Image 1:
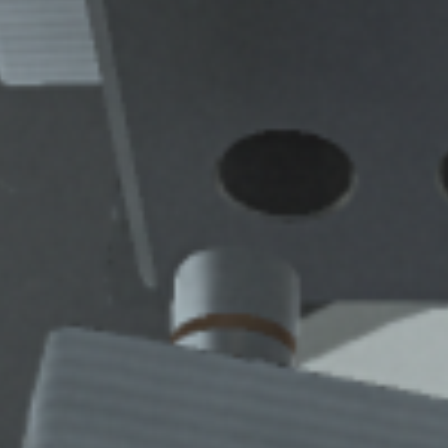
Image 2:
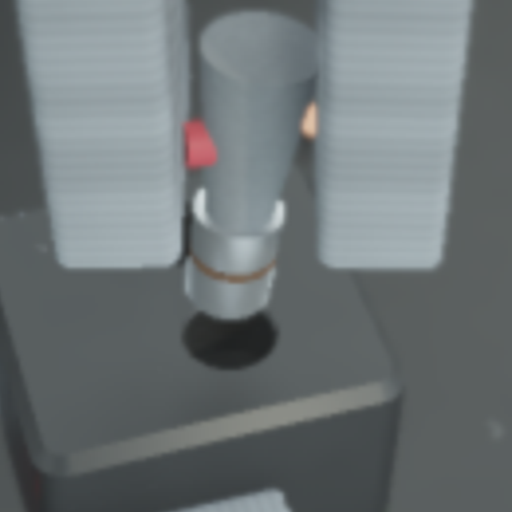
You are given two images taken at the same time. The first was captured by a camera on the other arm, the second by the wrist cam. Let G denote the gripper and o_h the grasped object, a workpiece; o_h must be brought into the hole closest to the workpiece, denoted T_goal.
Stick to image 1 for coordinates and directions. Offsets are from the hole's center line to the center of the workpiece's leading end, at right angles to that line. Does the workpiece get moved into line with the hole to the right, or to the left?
right
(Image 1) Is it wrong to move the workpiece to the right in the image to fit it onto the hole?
No
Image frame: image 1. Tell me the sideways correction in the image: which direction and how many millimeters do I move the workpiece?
Right, 3 mm
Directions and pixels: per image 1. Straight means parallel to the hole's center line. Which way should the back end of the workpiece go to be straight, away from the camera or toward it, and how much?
Toward the camera, 6 degrees.
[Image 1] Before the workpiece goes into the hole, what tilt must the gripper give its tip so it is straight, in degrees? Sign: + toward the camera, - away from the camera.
-6°
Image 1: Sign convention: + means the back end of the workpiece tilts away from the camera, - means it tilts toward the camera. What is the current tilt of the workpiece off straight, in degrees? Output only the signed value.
+6
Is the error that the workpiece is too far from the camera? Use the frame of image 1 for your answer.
No
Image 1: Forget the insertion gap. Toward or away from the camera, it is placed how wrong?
Too much toward the camera
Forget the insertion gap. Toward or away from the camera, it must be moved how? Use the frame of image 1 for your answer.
Away from the camera
